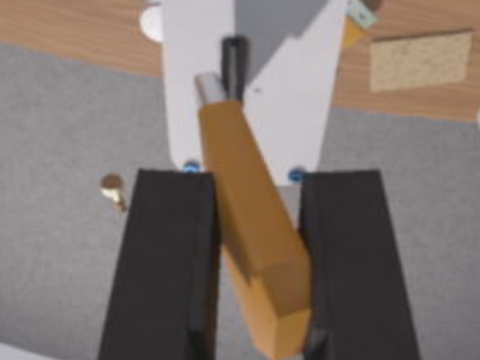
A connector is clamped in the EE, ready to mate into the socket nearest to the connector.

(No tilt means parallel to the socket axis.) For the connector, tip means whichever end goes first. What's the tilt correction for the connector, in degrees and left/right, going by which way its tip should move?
20° right
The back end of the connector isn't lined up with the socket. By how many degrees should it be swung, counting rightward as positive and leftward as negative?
-20°
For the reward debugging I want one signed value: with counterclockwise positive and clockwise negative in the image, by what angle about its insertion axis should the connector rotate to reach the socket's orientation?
-3°
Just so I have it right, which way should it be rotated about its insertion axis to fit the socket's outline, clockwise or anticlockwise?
Clockwise
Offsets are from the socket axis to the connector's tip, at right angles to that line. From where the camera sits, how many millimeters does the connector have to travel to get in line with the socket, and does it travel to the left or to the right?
4.3 mm, to the right
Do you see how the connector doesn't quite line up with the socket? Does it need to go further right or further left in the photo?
It needs to go further right.
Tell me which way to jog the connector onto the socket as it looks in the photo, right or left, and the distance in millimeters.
Right, 4.3 millimeters
